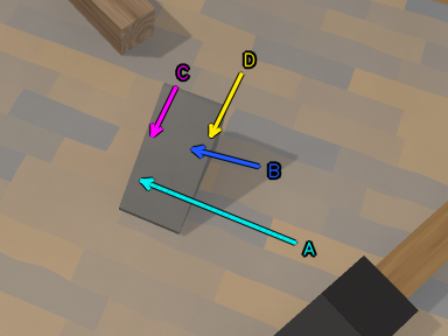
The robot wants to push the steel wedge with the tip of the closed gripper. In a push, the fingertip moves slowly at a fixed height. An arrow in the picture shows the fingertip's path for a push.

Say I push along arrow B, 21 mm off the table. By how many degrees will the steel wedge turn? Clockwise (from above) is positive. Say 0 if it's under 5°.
0
